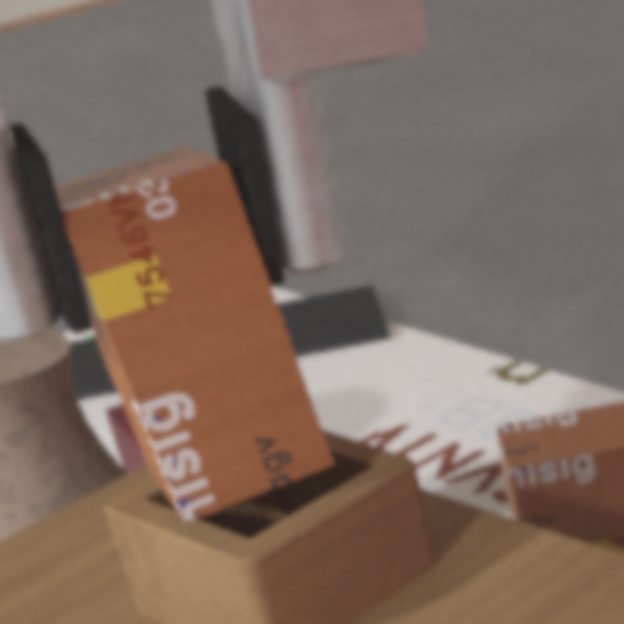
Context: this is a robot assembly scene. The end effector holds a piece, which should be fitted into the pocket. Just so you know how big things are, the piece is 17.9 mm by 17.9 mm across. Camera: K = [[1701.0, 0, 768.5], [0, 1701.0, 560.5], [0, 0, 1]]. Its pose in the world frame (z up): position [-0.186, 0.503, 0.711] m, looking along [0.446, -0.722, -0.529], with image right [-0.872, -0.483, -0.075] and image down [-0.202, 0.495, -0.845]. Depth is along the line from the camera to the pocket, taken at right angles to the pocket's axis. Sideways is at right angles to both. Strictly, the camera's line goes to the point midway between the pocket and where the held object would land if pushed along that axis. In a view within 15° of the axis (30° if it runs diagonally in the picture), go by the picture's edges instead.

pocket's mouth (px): [260, 482]
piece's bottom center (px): [243, 474]
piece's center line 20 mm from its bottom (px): [183, 317]
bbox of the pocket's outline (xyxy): [143, 430, 375, 539]
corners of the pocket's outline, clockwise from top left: [143, 498], [270, 430], [375, 465], [249, 539]
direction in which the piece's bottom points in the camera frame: [0.21, 0.87, 0.45]
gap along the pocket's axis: 2.0 mm
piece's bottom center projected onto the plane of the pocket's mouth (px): [247, 488]

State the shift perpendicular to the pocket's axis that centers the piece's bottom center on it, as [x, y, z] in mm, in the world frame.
[-0.4, -1.9, 0.0]

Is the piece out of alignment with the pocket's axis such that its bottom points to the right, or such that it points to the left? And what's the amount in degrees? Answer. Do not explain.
5 deg right

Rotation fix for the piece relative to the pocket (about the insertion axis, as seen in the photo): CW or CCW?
CCW

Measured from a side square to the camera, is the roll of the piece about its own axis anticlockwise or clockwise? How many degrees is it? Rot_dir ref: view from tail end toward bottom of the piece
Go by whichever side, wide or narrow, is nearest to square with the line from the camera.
7 deg anticlockwise

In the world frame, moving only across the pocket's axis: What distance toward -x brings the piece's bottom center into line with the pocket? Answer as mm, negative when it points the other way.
0.4

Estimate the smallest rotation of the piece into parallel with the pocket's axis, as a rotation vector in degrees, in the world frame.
[0, -9, 0]

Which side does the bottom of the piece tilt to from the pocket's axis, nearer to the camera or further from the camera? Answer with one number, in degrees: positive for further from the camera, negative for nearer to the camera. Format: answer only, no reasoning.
-7

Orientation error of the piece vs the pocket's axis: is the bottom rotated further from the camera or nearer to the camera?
nearer

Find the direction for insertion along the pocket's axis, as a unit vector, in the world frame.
[0.00, 0.00, -1.00]
